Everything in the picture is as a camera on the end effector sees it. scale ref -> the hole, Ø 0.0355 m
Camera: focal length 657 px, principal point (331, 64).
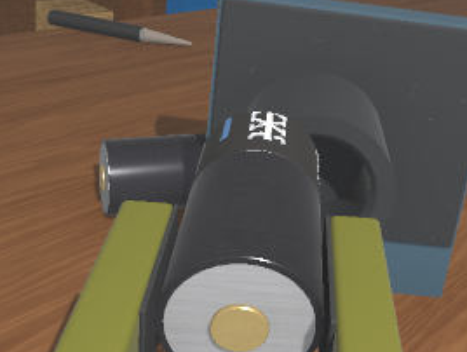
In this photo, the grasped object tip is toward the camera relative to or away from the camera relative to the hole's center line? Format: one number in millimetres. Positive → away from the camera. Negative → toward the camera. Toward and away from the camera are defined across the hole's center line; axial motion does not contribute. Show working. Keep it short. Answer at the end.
Tip at (260, 163), hole at (312, 192)
Gap along the axis ≈ 11.4 mm
Pushed straight in, it lands at (262, 145)
Its miss has a component of 44.6 px toward the camera
Scale that way ≈ 2.96 px/mm
Offset = 44.6 / 2.96 = 15.1 mm
Answer: -15.1
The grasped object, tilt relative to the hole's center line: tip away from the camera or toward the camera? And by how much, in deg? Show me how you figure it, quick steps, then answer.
If it were straight, the grasped object would be seen about 28° from end-on
It's seen about 31° from end-on
Its back end leans 31 - 28 = 3° away from the camera, so its tip points toward the camera
Answer: 3 deg toward
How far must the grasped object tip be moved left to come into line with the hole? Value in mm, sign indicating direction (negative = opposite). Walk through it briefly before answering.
Tip at (260, 163), hole at (312, 192)
Gap along the axis ≈ 11.4 mm
Pushed straight in, it lands at (262, 145)
Its miss has a component of 52.5 px left
Scale that way ≈ 3.31 px/mm
Offset = 52.5 / 3.31 = 15.9 mm
Answer: -15.9
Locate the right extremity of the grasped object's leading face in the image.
(318, 165)
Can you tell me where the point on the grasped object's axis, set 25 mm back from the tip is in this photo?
(253, 216)
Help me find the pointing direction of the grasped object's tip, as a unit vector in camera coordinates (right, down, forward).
[-0.03, -0.38, 0.92]
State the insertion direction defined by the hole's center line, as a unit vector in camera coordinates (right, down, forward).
[-0.04, -0.32, 0.95]
